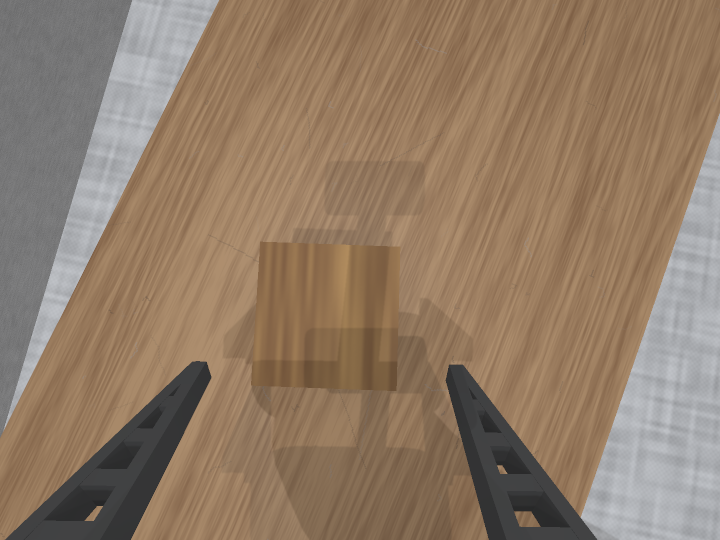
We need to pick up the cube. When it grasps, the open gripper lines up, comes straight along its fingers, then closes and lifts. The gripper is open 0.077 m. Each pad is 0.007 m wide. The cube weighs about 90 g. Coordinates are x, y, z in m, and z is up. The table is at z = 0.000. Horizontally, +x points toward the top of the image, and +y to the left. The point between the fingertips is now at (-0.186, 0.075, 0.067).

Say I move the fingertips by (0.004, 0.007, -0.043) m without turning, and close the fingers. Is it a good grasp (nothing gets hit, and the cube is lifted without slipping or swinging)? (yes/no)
yes

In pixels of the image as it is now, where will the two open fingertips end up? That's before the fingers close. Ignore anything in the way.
(238, 338) and (405, 340)

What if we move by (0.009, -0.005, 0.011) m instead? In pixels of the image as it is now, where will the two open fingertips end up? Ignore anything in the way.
(211, 345) and (475, 348)

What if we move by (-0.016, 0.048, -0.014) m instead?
(91, 406) and (304, 409)

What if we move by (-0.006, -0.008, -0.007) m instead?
(241, 383) and (466, 386)

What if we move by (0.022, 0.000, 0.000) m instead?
(211, 302) and (445, 305)

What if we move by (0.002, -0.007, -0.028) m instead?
(259, 350) and (445, 352)

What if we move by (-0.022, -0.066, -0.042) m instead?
(398, 398) and (569, 400)

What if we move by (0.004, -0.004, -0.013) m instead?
(237, 349) and (448, 352)

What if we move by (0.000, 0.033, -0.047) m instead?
(186, 346) and (349, 348)
